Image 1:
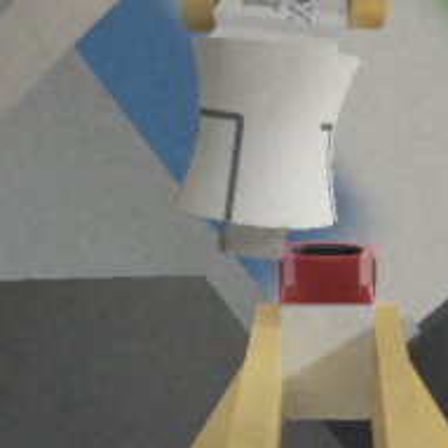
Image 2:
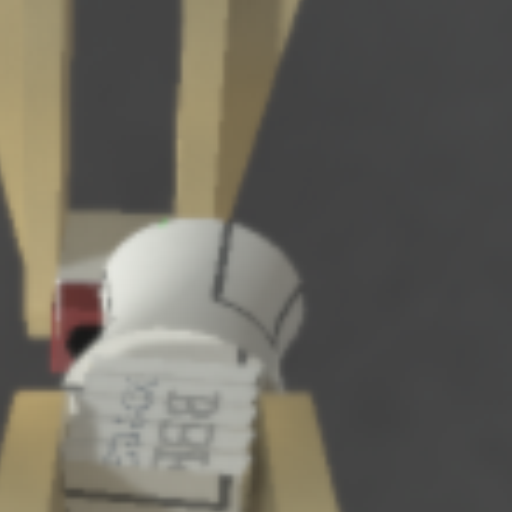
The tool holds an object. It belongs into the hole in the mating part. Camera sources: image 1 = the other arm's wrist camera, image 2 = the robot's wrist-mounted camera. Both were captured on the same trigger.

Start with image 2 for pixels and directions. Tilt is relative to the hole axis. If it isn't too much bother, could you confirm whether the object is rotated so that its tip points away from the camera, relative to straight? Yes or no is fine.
No
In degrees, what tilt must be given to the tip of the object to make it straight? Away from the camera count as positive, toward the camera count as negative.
+3°
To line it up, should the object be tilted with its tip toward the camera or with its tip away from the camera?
Tilt it 3° with its tip away from the camera.
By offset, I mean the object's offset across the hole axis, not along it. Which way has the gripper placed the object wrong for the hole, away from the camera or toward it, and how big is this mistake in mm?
Toward the camera, 10.4 mm.
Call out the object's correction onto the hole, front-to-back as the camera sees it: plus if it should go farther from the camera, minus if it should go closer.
+10.4 mm
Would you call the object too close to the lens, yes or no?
Yes
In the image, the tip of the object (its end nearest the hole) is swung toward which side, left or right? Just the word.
right
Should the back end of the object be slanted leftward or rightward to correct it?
It should be slanted rightward.
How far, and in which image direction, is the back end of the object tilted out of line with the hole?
8° to the left
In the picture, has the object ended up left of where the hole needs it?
No
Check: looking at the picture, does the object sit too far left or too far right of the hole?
Too far right
